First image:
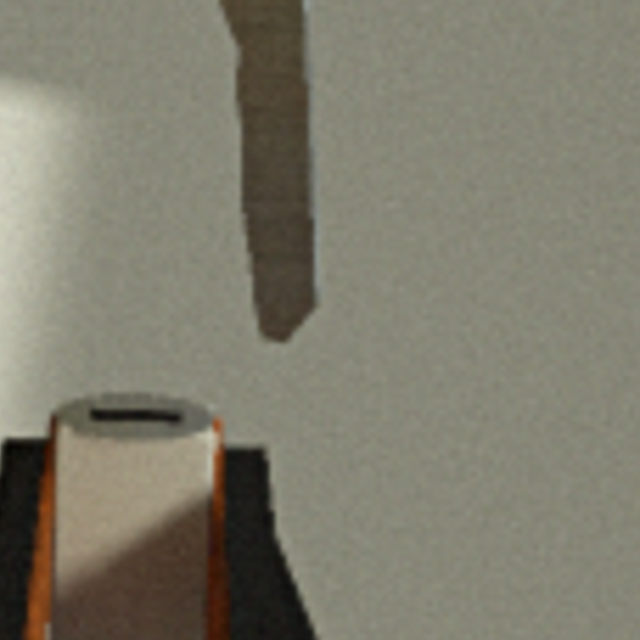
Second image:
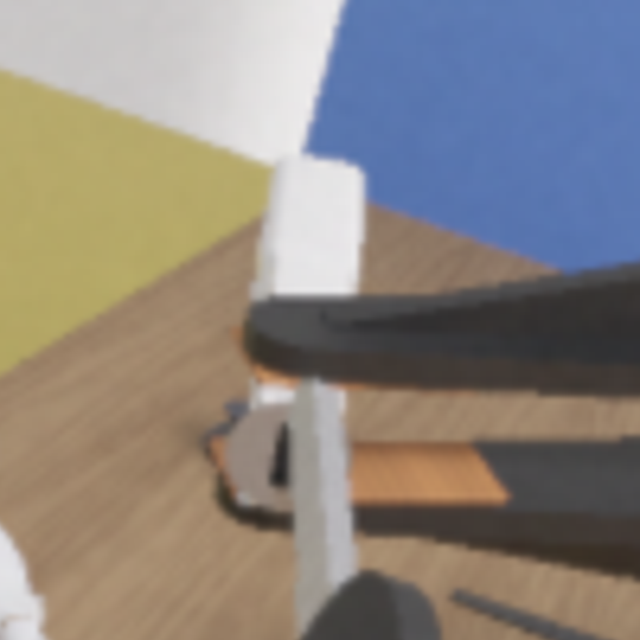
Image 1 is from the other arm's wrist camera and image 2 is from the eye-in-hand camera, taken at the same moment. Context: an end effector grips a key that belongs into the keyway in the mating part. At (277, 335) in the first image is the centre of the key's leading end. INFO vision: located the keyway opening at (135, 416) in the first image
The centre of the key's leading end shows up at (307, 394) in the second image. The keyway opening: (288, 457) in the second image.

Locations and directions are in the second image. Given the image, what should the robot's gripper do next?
Swing the key's tail end 5° left and 7° towards the camera, pivoting on its tip. Twist it 16° counterclockwise, as seen from its tail end. Move the key 1.3 mm left and 11.2 mm away from the camera. Then slide it straight in.
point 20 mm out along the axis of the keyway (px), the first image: (144, 174)
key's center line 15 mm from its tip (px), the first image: (268, 154)
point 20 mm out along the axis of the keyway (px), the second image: (279, 564)
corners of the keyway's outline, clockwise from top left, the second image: (280, 422), (310, 428), (296, 491), (267, 486)
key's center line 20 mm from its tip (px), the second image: (318, 528)
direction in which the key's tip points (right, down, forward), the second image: [-0.05, -0.69, 0.72]
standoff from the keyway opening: 7.3 mm
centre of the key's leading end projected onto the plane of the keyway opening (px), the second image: (309, 359)
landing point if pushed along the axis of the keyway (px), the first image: (272, 421)
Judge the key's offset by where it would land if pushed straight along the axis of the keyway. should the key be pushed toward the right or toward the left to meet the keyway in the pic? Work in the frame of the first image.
toward the left
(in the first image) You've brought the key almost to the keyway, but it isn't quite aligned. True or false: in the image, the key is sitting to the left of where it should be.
False
